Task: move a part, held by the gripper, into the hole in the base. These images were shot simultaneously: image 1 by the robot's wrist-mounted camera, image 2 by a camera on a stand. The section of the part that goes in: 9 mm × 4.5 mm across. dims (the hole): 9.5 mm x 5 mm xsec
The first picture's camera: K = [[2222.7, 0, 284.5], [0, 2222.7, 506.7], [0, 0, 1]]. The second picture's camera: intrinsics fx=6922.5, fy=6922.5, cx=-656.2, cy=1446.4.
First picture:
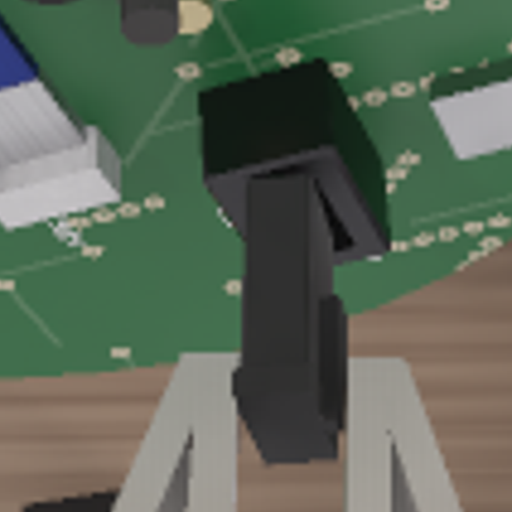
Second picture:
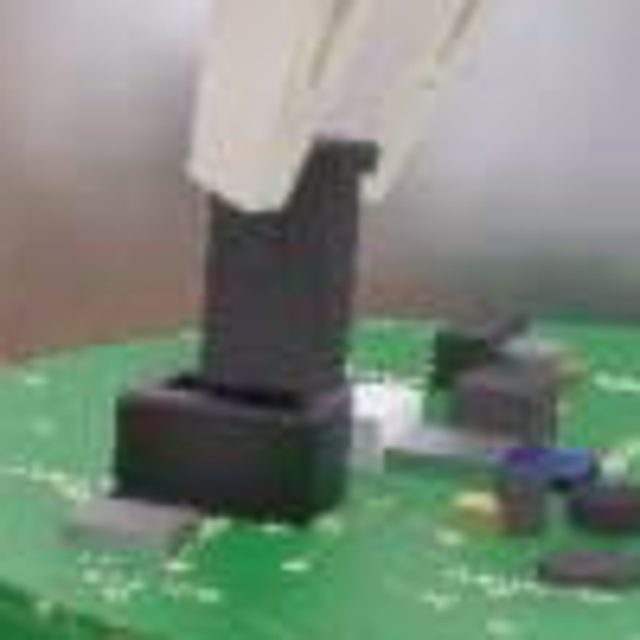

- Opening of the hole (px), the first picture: (300, 220)
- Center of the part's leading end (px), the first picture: (290, 209)
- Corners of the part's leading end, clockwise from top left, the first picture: (243, 177), (311, 171), (334, 239), (270, 245)
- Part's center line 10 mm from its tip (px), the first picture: (288, 342)
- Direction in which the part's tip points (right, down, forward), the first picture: [0.01, -0.92, 0.39]
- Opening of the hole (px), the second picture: (236, 389)
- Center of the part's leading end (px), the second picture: (270, 386)
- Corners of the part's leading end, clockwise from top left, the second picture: (194, 382), (226, 374), (347, 391), (316, 398)
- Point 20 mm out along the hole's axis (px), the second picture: (259, 89)
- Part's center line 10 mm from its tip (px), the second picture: (283, 234)
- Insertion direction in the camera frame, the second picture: [-0.02, 0.92, 0.40]
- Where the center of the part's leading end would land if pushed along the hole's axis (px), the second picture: (270, 394)
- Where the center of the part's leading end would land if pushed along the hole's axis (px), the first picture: (289, 203)
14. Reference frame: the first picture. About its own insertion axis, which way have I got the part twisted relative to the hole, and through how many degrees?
Clockwise, through 9 degrees.
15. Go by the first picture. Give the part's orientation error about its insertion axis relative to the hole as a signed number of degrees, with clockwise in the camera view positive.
9°
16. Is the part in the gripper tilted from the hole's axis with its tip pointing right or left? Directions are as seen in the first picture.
Right
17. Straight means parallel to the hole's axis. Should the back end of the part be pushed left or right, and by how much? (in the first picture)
Right, 5°
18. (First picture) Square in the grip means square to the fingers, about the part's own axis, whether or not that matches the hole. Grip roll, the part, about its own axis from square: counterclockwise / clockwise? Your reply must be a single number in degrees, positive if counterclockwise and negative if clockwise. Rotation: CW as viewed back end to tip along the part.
11
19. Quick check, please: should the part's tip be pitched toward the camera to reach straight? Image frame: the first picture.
No
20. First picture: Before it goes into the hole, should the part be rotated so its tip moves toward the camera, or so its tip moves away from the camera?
It should be rotated so its tip moves away from the camera.
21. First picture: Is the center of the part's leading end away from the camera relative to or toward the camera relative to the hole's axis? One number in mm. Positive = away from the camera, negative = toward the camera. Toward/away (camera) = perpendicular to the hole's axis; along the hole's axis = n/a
-2.2
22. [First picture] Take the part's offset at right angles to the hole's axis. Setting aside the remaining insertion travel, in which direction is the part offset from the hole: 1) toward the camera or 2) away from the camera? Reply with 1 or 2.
1
